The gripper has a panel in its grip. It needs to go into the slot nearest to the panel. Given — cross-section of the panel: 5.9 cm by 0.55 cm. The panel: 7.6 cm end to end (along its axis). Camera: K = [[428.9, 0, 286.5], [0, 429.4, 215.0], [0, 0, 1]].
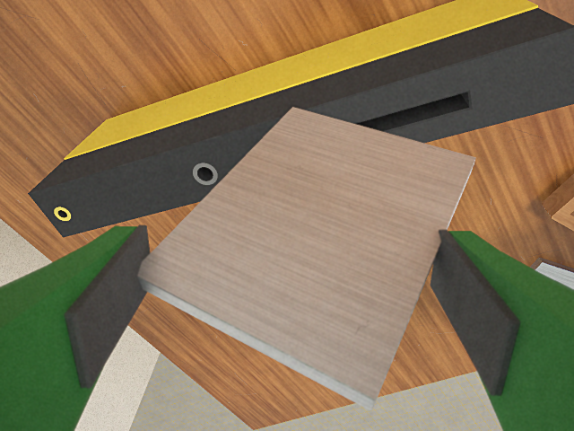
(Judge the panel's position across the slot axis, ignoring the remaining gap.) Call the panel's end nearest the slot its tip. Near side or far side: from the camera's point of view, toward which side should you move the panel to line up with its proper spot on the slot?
Far side
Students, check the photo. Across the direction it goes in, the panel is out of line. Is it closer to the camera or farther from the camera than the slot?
Closer
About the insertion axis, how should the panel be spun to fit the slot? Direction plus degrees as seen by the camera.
CCW 21°
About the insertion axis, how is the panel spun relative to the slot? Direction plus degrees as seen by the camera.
CW 21°
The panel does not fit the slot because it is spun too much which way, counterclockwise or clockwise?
clockwise
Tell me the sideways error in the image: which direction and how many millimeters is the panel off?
Left, 3.1 mm
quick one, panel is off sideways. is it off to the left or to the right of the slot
to the left
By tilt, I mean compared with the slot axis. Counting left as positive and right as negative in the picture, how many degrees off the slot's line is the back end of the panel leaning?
27°
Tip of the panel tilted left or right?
Right
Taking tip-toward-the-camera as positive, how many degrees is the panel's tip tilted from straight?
4 degrees
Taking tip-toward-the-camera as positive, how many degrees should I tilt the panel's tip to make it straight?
-4 degrees
